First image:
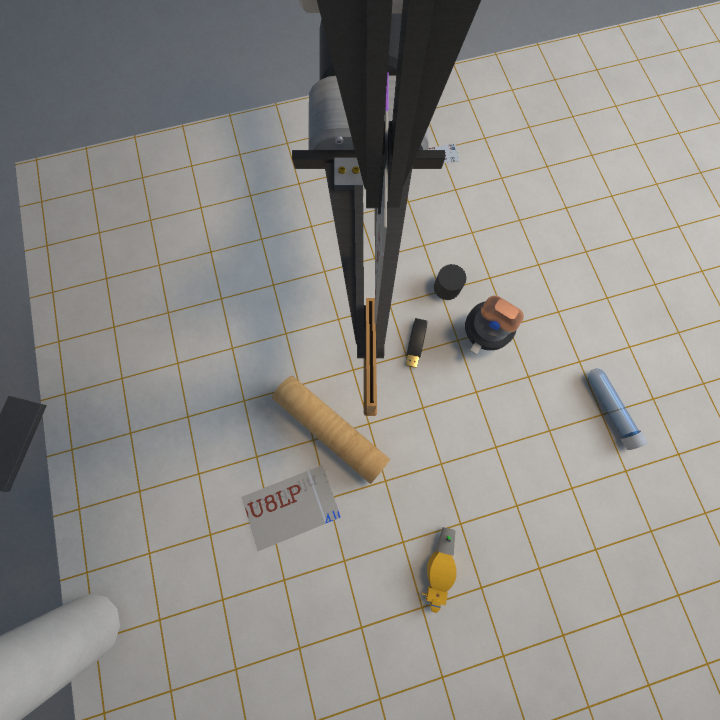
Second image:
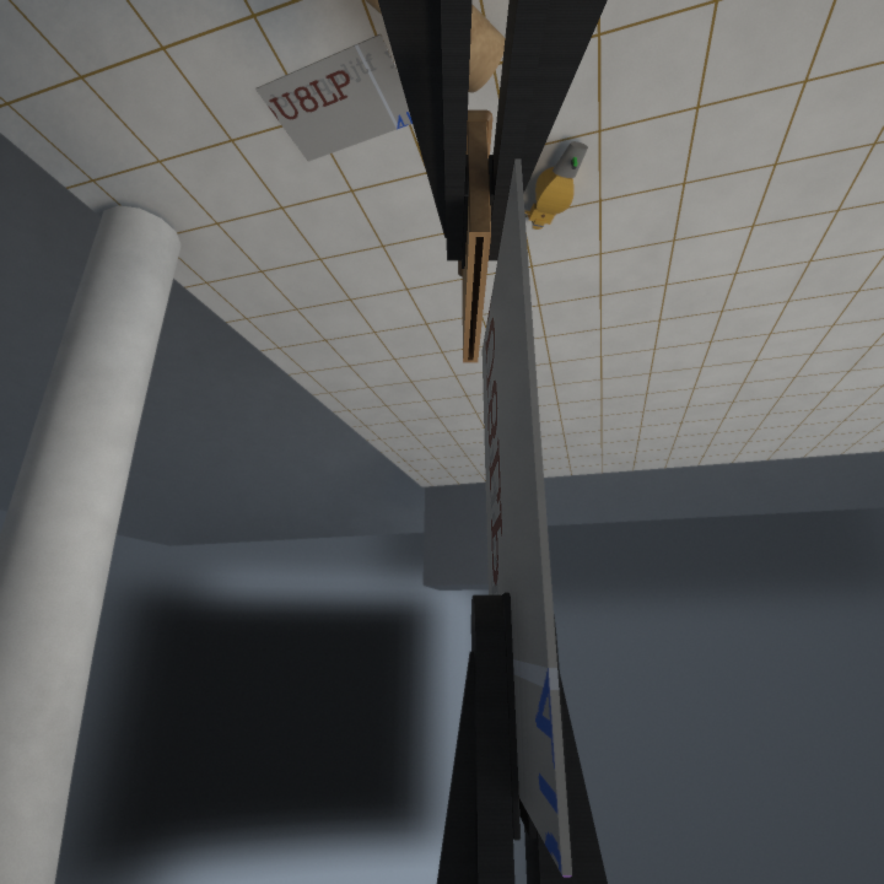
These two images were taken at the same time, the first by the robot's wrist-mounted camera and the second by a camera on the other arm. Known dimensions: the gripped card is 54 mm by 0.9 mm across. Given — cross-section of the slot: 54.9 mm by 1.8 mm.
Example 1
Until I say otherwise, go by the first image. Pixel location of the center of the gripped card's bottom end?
(376, 272)
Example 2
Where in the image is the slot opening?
(371, 350)
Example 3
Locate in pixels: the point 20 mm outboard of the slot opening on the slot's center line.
(372, 339)
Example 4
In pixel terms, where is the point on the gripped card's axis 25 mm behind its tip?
(378, 247)
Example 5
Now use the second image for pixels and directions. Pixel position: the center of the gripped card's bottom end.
(496, 277)
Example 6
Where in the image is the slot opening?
(474, 310)
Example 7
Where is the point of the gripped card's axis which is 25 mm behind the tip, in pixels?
(501, 390)
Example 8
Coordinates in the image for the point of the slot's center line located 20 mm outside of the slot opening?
(475, 373)
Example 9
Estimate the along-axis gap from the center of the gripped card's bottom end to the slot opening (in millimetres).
18 mm
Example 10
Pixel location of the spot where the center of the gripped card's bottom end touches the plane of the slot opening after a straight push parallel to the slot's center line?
(493, 208)
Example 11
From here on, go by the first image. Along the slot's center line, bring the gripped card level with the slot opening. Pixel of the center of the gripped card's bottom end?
(375, 286)
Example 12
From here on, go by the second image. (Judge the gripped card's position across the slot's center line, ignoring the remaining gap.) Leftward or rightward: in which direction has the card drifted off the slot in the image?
Rightward
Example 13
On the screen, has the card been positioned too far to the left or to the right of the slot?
It has been positioned too far to the right.
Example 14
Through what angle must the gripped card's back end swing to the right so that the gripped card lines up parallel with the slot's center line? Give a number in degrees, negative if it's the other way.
0.0
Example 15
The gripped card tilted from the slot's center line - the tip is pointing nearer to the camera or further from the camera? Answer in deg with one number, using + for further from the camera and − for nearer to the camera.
0.0
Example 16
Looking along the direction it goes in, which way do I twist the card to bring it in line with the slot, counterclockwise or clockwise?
Twist it 1.8° counterclockwise.
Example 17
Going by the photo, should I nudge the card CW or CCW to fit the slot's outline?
Nudge it 1.8° CCW.
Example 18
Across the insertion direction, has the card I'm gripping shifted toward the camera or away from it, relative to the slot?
It has shifted toward the camera.
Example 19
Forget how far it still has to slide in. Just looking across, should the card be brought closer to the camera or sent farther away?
farther away
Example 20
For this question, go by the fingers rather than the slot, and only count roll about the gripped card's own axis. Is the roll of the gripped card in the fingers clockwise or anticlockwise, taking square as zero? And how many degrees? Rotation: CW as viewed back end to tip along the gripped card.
Clockwise, 1.1°
